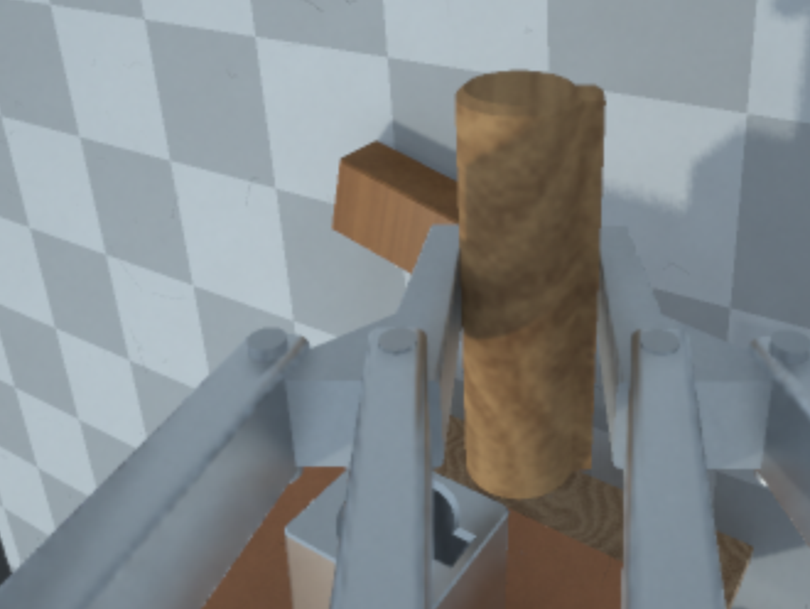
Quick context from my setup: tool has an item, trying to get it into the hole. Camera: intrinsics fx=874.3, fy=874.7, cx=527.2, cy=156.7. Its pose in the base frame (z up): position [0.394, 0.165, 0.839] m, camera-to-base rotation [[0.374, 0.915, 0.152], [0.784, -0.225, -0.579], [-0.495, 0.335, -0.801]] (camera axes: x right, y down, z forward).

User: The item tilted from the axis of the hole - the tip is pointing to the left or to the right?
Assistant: right
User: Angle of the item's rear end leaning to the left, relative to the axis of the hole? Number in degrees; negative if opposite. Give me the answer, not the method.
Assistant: 2
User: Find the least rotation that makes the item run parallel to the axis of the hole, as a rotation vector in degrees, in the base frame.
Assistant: [0, 0, -2]
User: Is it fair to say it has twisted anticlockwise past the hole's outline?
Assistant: Yes
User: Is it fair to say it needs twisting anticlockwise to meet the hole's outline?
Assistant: No
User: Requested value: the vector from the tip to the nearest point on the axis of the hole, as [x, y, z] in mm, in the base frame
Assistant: [-7.1, -13.4, 12.5]
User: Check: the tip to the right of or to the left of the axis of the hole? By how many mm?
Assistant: 19.5 mm right
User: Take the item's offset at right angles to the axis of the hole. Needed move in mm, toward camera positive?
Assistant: 2.0 mm
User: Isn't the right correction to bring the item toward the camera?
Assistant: Yes
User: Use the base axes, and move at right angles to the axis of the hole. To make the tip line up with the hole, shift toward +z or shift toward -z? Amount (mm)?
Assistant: 12.5 mm +z
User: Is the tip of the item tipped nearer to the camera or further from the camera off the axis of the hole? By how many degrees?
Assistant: 1 degree nearer
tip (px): x=519, y=464
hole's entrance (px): x=398, y=518
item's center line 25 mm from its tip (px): x=519, y=334
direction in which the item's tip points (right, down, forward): [0.00, 0.92, 0.39]
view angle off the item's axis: 48 degrees
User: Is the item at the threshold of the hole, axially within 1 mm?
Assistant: no
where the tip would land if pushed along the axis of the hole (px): x=517, y=505
